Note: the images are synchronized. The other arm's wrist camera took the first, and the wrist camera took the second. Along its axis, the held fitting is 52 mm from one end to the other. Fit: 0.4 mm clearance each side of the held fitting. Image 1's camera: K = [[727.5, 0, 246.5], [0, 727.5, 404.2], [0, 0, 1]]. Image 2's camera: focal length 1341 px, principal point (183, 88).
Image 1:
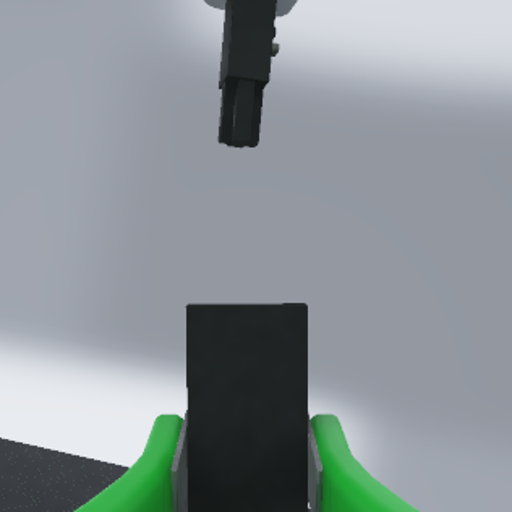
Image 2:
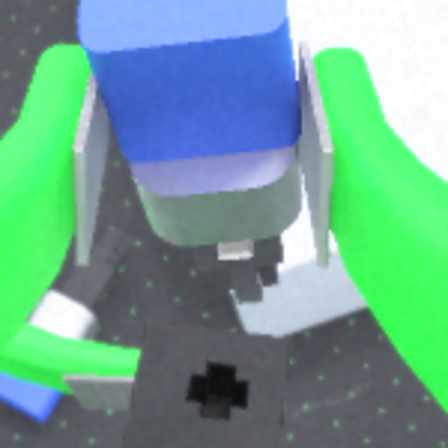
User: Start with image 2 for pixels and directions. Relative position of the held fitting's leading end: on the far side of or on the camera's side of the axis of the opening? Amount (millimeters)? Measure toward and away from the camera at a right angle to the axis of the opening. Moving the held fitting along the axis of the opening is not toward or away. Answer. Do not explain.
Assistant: 0 mm
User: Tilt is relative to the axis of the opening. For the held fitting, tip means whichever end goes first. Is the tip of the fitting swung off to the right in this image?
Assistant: Yes.
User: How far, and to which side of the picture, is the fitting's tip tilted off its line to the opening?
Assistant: 7.3° to the right
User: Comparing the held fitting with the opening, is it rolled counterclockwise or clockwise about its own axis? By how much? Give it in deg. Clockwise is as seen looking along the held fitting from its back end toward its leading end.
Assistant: Counterclockwise, 10.2°
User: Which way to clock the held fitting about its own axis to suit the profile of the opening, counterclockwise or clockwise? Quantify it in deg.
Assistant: Clockwise, 10.2°
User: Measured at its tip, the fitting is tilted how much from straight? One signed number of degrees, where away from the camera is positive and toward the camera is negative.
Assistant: +4.8°
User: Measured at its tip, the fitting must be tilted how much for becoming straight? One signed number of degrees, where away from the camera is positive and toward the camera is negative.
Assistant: -4.8°
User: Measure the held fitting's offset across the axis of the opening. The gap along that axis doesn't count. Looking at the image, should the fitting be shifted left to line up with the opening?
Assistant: Yes
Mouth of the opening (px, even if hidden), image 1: (243, 309)
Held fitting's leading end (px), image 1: (238, 144)
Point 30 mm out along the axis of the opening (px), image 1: (242, 131)
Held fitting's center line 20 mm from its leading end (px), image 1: (248, 21)
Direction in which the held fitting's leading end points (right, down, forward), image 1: [-0.09, 0.98, 0.16]
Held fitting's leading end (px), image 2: (249, 277)
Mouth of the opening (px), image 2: (218, 390)
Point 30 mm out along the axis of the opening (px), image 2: (218, 273)
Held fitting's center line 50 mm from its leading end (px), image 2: (184, 18)
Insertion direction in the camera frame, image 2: [0.02, 0.62, 0.79]
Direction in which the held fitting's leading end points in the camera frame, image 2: [0.15, 0.55, 0.82]
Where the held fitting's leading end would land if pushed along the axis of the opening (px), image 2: (244, 389)
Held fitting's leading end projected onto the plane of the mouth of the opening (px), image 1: (239, 310)
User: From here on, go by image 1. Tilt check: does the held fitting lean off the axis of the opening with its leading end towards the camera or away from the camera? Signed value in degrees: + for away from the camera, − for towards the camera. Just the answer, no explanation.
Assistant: 6.7
